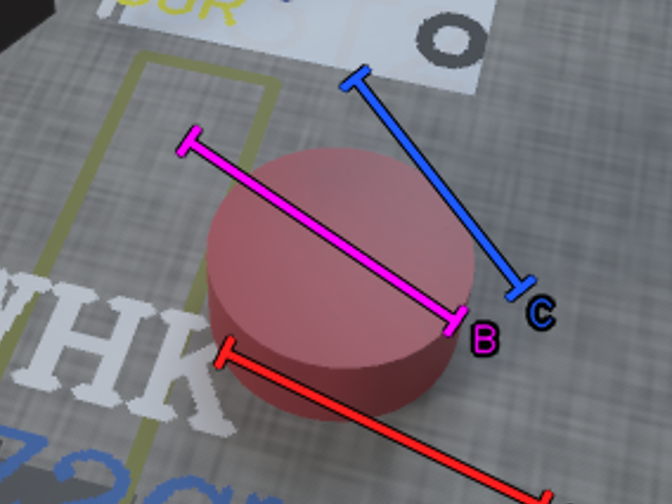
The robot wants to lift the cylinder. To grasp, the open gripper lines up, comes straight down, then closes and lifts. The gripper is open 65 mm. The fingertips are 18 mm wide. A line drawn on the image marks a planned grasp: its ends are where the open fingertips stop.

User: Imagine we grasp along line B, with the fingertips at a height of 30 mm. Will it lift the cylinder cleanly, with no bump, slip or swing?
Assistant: No.
